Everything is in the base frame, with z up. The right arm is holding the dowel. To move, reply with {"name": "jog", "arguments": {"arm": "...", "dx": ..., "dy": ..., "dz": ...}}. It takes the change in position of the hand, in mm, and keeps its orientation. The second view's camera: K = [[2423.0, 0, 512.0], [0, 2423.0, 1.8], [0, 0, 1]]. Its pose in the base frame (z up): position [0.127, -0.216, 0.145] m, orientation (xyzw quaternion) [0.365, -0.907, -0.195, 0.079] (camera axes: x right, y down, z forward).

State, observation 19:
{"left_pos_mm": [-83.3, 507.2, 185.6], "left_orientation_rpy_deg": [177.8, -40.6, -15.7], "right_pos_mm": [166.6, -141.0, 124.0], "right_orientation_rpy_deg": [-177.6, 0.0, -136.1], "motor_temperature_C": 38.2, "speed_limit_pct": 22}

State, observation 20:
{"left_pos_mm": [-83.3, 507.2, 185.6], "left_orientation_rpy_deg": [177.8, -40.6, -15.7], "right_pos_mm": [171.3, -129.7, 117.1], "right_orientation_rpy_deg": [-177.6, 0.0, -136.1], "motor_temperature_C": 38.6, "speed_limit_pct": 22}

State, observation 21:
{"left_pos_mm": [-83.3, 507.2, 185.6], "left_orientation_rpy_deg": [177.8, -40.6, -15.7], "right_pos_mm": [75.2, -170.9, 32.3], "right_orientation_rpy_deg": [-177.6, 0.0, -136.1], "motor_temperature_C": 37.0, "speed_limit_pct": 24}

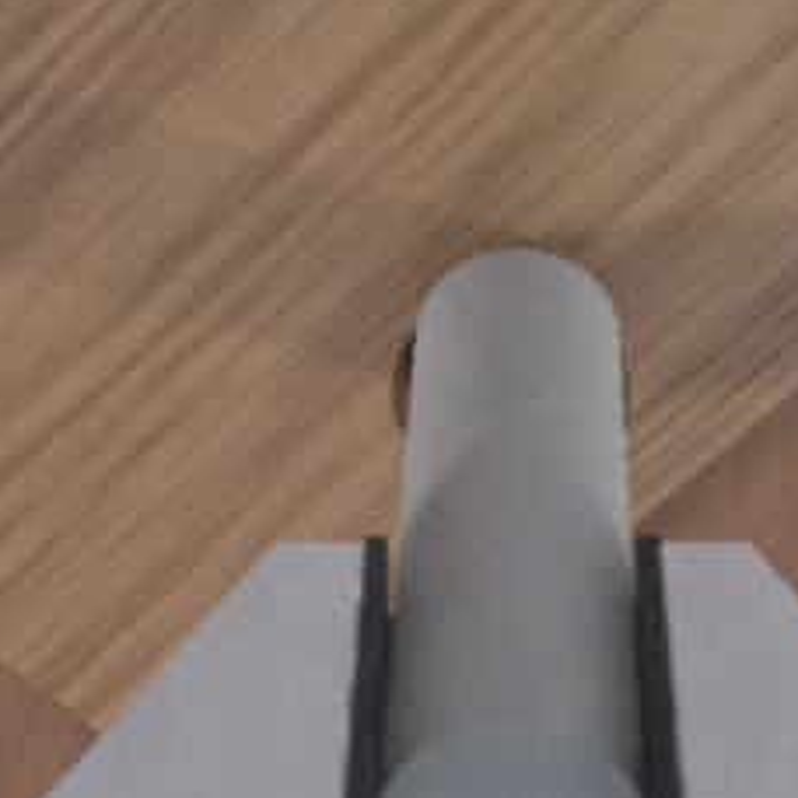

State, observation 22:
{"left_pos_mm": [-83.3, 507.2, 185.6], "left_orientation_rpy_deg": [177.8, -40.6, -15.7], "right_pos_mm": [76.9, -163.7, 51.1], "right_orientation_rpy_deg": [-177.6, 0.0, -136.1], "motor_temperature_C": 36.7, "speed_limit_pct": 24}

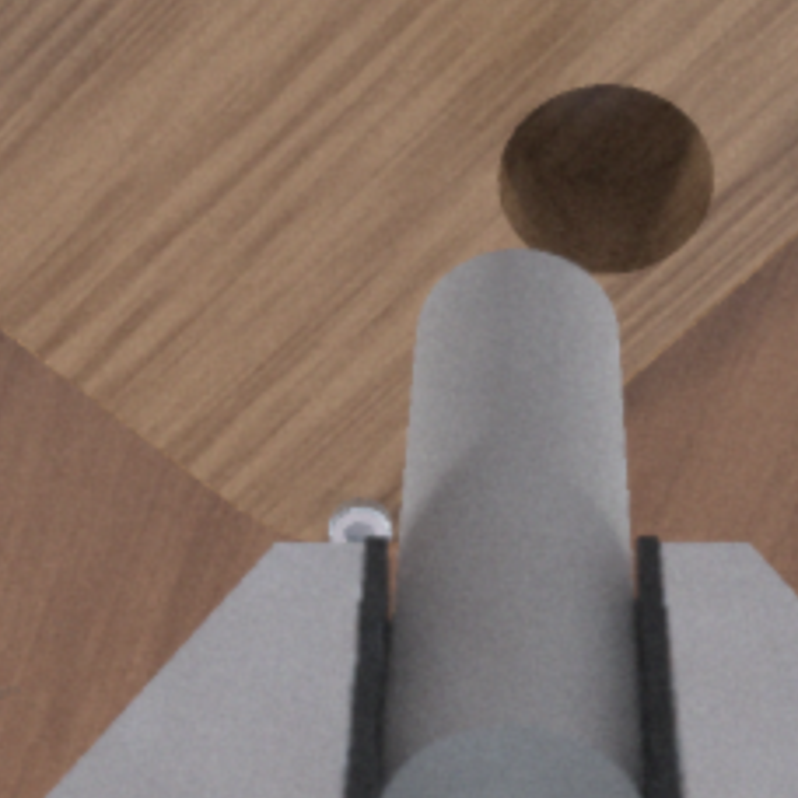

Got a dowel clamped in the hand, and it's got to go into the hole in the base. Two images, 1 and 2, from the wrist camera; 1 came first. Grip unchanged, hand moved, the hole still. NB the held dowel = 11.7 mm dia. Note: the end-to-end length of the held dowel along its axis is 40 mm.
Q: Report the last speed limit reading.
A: 24%
